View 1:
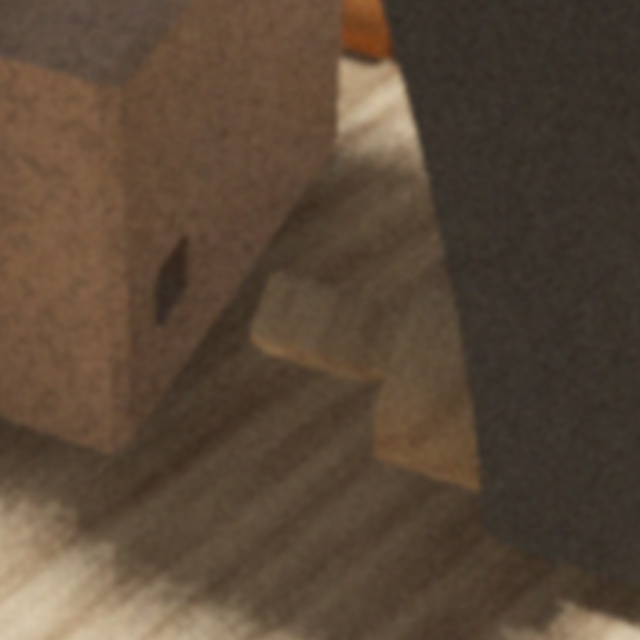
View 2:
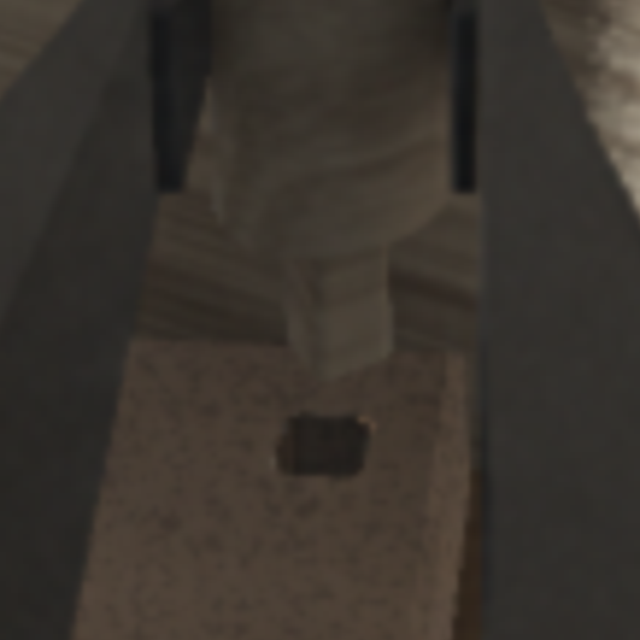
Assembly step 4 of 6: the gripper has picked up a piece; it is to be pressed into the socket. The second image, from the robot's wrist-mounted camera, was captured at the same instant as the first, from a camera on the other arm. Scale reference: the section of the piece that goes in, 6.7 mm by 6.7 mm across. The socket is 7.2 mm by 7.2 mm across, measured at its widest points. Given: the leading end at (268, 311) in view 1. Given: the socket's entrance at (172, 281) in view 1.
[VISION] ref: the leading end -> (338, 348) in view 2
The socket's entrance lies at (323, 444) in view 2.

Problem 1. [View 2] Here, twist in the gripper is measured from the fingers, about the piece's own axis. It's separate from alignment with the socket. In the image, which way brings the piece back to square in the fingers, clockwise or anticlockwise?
clockwise
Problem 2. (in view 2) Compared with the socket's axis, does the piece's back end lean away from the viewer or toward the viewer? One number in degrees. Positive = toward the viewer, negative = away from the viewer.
1
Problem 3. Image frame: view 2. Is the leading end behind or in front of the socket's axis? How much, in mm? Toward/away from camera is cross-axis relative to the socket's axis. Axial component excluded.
2.0 mm in front
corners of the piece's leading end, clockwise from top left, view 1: (272, 266), (289, 286), (265, 353), (246, 336)
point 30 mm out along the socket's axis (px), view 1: (476, 373)
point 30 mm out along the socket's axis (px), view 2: (312, 120)
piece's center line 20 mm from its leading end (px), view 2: (334, 128)
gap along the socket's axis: 10.5 mm
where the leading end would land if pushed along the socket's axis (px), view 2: (341, 459)
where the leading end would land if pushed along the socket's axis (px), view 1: (164, 279)
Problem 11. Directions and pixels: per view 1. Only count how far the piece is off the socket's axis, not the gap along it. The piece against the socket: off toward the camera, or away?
toward the camera
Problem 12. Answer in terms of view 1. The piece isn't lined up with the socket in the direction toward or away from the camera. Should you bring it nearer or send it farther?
Farther
